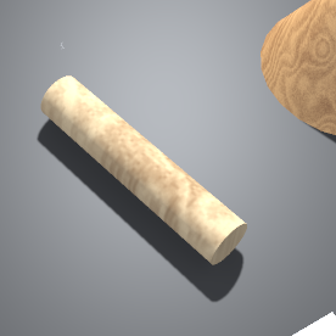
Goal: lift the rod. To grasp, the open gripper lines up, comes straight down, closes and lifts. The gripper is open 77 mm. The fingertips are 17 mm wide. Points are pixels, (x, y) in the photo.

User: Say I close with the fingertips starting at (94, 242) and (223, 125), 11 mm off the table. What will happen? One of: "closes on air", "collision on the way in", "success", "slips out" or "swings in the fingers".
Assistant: success
